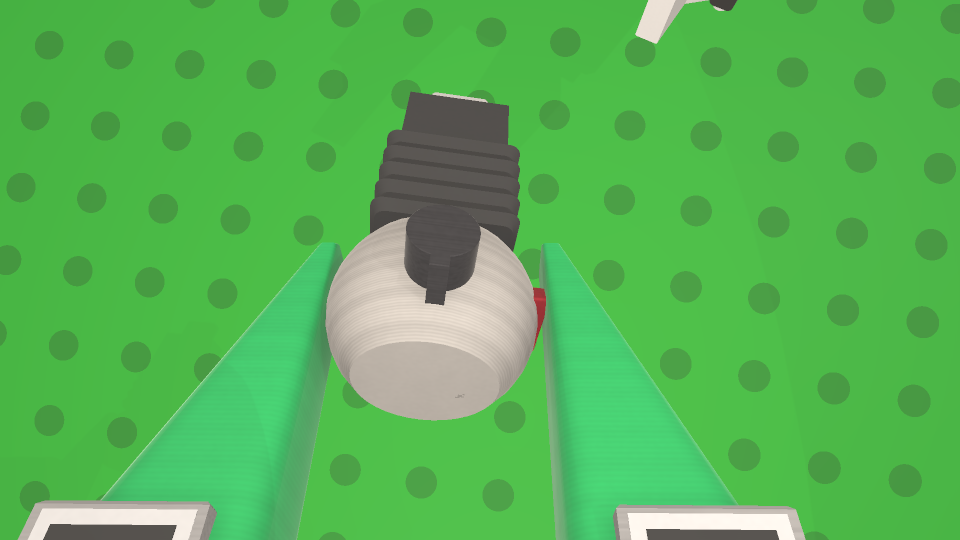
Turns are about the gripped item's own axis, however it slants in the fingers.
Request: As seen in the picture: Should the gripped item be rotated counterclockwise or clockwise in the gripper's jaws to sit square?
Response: counterclockwise

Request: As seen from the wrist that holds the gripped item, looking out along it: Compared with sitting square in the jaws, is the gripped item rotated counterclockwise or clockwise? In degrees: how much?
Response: clockwise, 8.2°

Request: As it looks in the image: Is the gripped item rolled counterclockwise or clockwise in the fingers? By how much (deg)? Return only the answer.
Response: clockwise, 8.2°

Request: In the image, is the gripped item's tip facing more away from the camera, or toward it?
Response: away
